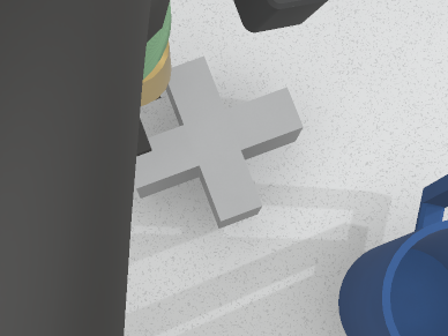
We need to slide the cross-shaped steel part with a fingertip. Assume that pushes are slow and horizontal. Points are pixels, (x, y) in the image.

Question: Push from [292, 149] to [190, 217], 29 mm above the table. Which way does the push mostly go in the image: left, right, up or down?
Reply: left

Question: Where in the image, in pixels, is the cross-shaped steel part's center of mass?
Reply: [211, 144]

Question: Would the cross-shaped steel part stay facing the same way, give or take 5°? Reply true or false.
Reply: false
